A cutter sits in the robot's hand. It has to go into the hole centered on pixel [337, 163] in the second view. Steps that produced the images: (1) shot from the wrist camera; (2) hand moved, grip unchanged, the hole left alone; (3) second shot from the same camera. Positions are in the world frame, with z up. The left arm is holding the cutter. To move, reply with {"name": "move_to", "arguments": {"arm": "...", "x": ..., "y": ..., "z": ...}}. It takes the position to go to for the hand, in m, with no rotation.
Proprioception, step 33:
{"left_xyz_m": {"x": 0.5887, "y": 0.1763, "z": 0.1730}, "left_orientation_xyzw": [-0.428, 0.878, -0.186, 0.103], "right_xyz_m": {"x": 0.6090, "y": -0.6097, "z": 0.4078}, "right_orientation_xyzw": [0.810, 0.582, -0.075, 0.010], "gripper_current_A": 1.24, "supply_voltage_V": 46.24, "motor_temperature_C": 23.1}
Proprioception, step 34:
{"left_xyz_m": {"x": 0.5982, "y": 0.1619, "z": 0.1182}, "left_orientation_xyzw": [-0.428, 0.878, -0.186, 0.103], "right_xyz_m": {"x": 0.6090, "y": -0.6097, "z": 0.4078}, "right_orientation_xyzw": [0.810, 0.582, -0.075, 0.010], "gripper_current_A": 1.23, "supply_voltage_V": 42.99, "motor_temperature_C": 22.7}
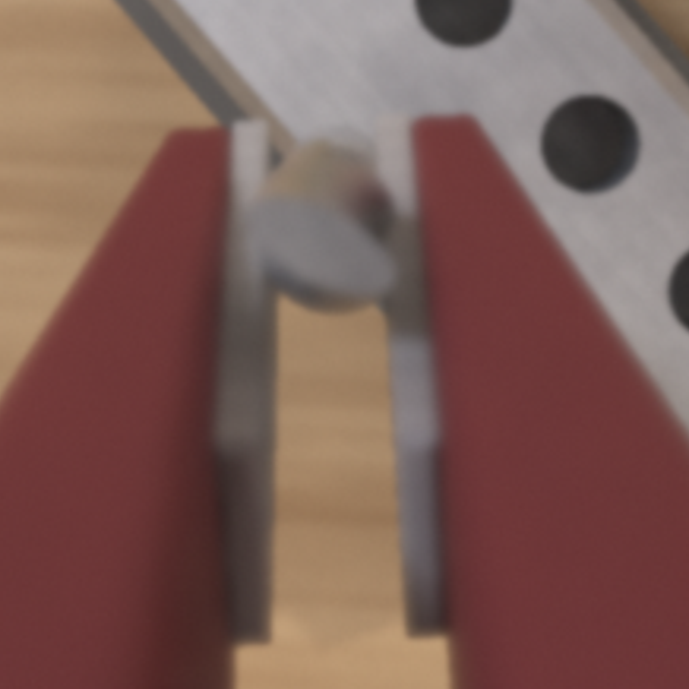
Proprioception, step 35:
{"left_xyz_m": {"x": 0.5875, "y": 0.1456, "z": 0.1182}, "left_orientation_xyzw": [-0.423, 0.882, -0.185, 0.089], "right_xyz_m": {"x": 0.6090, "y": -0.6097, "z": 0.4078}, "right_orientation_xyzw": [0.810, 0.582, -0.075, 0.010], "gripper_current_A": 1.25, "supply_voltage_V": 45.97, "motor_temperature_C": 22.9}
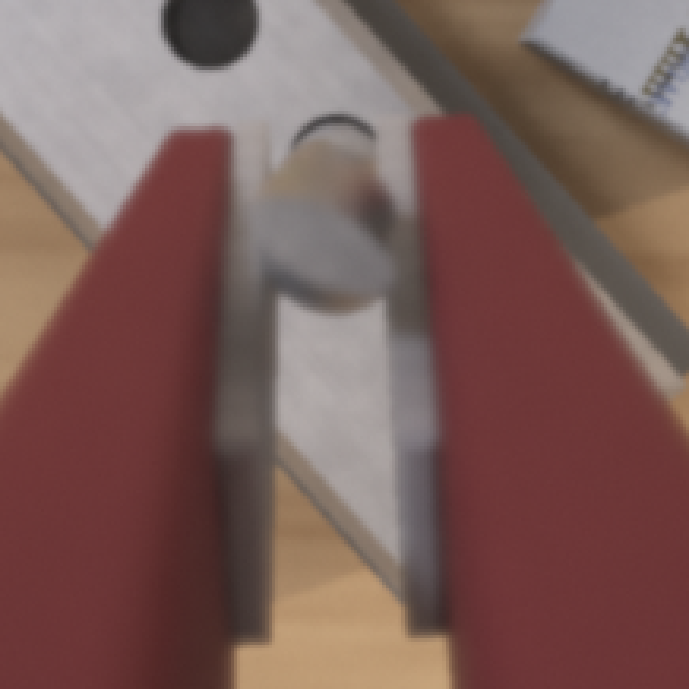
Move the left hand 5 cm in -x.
{"name": "move_to", "arguments": {"arm": "left", "x": 0.5375, "y": 0.1456, "z": 0.1182}}
